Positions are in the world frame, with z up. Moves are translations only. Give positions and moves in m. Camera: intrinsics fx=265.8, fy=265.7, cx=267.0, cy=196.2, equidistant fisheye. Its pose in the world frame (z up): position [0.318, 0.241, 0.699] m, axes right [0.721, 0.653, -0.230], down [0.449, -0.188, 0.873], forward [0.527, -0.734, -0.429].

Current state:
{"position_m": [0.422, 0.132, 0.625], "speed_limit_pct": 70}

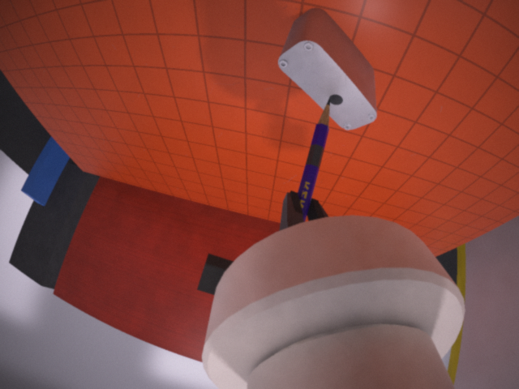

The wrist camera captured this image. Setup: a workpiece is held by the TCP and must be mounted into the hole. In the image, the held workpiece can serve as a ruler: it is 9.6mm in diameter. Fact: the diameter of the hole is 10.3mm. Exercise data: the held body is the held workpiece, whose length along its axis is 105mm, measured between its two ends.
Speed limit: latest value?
70%
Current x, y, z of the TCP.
[0.422, 0.132, 0.625]
